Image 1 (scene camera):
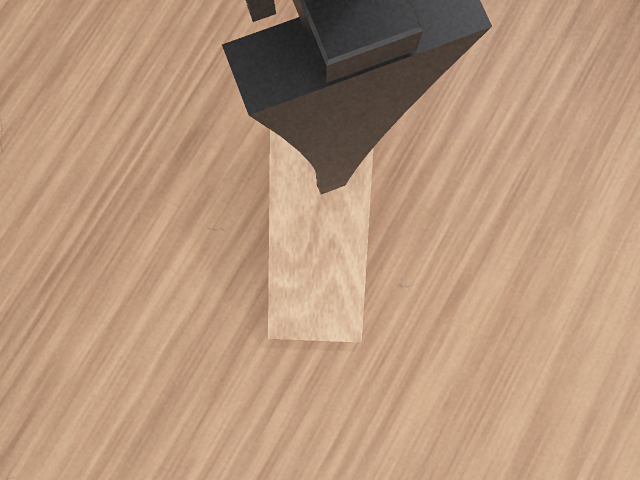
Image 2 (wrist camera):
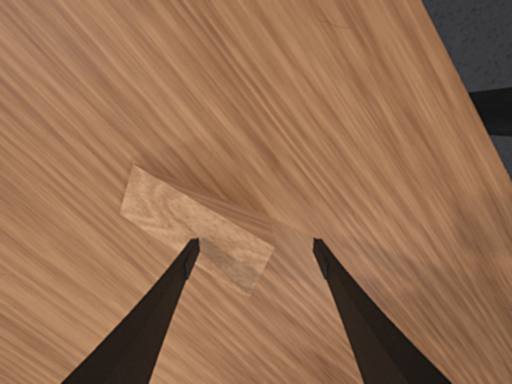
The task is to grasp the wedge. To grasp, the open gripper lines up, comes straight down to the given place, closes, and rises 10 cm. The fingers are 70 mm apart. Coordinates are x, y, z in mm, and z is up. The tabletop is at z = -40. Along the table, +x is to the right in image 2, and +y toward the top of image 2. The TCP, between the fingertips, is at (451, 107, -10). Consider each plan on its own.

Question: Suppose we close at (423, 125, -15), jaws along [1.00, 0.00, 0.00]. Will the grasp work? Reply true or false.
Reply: false

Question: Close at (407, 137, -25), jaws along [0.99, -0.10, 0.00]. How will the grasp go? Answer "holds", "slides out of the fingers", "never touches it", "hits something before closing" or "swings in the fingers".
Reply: slides out of the fingers

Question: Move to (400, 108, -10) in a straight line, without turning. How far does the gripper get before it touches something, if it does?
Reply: About 25 mm

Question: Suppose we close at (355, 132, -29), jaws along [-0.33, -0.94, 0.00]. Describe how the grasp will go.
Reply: The fingers miss it, and close on air.

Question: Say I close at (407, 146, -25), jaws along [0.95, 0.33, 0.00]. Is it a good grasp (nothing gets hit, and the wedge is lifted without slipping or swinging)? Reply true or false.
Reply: false

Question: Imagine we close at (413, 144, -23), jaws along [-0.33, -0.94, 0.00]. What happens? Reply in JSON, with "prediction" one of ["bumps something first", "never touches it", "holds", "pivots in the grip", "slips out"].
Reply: {"prediction": "bumps something first"}

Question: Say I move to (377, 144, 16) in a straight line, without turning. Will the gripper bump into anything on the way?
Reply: No.

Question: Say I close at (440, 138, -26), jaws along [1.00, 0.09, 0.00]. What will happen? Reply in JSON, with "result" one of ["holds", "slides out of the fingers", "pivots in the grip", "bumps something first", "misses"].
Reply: {"result": "bumps something first"}

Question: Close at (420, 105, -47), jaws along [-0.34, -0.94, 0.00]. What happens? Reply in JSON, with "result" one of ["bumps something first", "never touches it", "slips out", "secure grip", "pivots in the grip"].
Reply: {"result": "bumps something first"}

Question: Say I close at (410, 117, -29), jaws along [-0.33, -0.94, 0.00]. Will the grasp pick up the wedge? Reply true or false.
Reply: true

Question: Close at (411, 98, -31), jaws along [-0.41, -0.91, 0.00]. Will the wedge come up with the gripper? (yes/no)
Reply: yes

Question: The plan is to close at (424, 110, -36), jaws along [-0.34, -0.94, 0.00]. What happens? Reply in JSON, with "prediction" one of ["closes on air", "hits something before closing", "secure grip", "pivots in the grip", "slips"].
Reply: {"prediction": "secure grip"}

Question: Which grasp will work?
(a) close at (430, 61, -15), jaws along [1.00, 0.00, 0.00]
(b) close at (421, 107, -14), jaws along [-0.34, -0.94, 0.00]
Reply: (b)

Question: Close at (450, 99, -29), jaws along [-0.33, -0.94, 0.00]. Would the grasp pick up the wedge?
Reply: Yes

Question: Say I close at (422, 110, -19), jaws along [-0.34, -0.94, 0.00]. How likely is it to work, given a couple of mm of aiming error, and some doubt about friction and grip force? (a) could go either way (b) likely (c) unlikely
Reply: b

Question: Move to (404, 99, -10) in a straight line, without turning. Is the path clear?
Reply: No

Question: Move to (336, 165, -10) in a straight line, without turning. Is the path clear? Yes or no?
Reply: Yes
